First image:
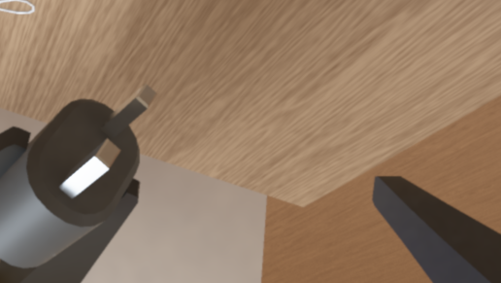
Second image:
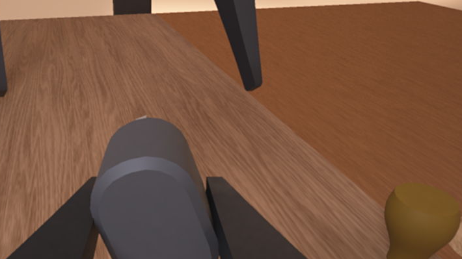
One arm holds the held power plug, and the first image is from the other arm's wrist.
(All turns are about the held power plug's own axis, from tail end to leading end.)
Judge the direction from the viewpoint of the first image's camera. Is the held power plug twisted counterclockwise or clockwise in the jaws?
clockwise
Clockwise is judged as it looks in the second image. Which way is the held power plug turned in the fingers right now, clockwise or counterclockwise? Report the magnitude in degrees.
21 degrees counterclockwise
